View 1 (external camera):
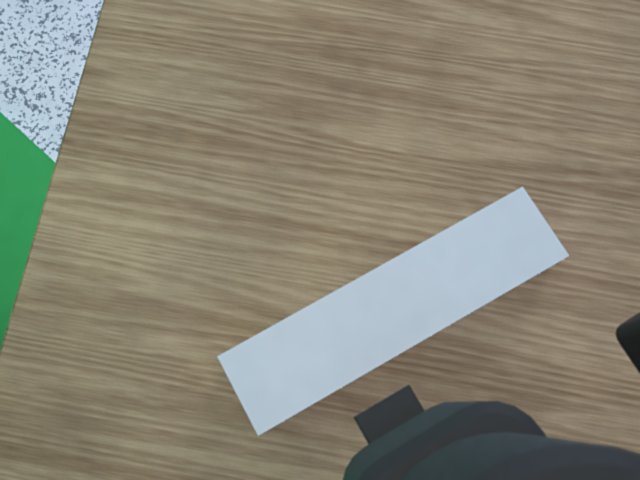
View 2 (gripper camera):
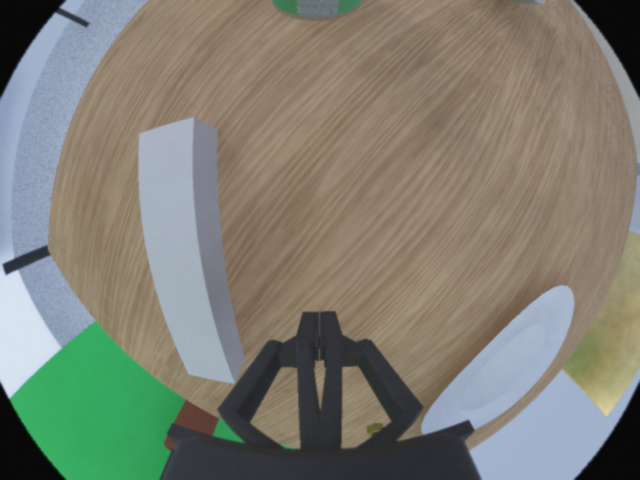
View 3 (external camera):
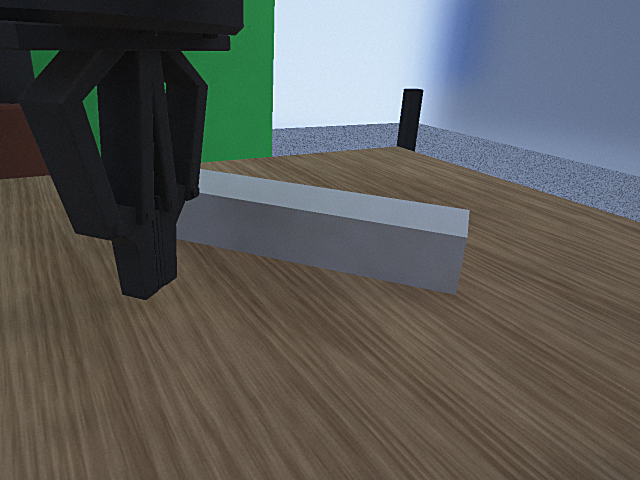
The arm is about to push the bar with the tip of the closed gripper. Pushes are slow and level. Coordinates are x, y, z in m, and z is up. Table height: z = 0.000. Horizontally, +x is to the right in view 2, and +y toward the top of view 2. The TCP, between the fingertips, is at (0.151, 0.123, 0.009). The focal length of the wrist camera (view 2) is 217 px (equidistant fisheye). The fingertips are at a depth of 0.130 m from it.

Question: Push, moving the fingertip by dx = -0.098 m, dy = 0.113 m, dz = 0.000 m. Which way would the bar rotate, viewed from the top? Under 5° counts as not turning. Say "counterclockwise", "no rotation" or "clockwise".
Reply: counterclockwise

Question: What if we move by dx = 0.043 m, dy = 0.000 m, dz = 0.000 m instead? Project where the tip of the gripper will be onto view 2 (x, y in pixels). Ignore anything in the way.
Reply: (386, 315)
